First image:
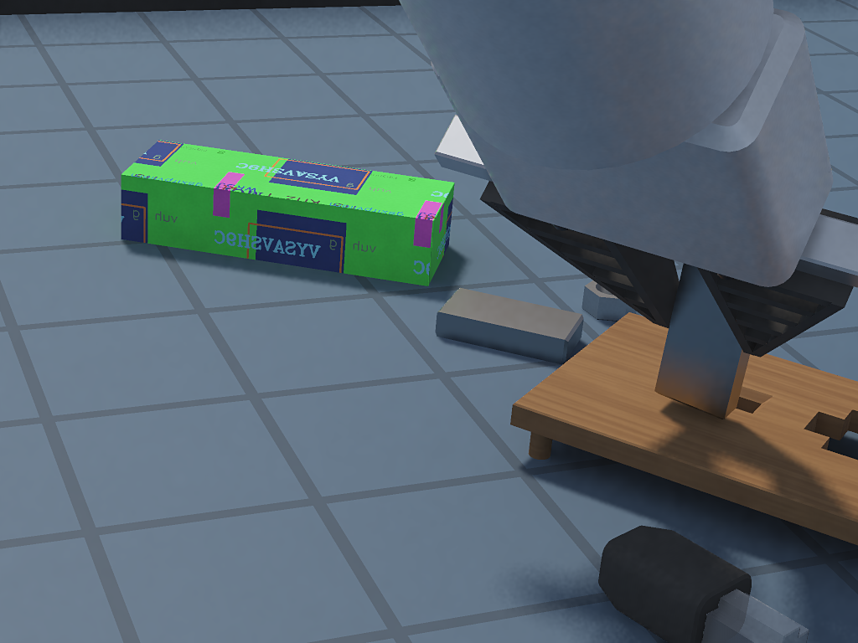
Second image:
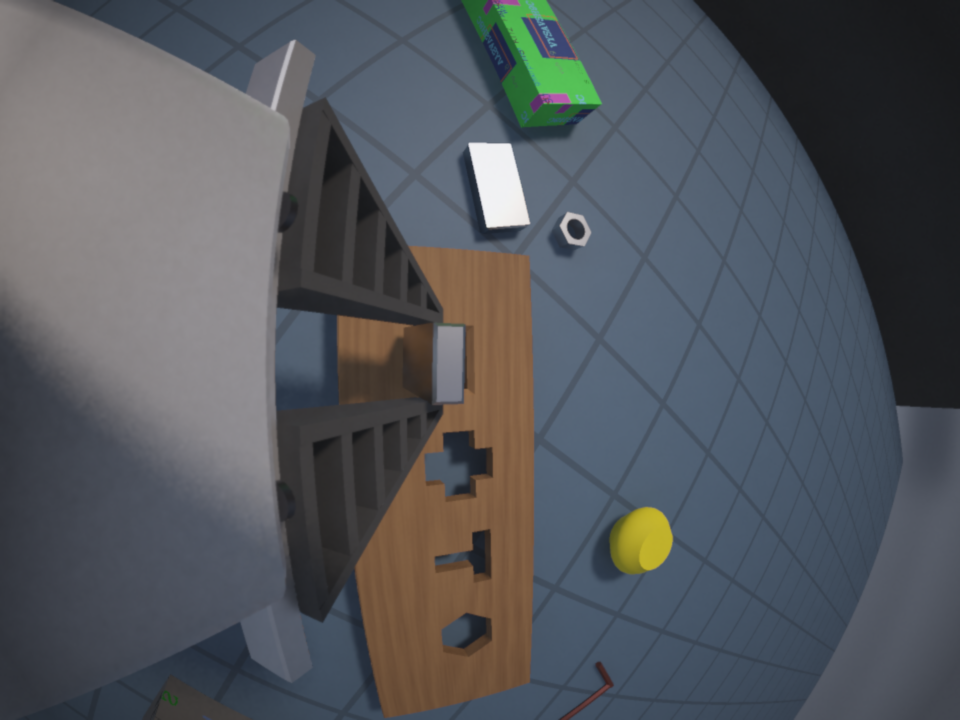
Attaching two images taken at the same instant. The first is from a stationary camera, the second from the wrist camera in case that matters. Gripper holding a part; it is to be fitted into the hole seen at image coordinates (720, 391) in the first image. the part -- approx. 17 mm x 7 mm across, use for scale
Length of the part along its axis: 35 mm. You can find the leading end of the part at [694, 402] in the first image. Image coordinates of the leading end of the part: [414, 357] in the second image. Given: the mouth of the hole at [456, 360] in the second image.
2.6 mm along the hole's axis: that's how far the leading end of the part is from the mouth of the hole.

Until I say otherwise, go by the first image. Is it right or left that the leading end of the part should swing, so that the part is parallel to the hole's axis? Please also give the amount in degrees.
4° right
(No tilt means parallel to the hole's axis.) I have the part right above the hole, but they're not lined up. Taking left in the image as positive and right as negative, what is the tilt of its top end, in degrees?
-4°
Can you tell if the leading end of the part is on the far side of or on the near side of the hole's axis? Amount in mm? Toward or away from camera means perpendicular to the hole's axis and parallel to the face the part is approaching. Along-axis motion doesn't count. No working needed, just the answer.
13 mm to the near side
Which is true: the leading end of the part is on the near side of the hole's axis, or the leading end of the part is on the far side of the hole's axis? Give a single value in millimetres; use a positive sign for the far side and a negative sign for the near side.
-13
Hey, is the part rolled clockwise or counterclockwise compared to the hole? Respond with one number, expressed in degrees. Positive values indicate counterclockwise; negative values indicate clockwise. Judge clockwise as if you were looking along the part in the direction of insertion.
-1
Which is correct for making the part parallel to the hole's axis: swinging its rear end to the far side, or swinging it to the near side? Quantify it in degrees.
1° to the far side
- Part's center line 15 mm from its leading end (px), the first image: [708, 343]
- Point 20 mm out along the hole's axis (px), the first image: [734, 312]
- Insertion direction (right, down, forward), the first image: [-0.08, 0.90, 0.43]
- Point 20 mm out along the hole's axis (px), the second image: [481, 359]
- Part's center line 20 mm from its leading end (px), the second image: [431, 360]
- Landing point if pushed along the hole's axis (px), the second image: [412, 357]
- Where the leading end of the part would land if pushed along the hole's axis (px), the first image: [693, 412]
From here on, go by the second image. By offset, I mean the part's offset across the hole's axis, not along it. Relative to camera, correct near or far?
Far
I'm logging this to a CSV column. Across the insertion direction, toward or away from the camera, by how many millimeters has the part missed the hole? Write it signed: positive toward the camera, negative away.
14
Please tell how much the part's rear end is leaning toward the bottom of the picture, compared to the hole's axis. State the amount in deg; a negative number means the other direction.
+4
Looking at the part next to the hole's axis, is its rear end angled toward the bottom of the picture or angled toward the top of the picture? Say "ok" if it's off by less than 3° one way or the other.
Down
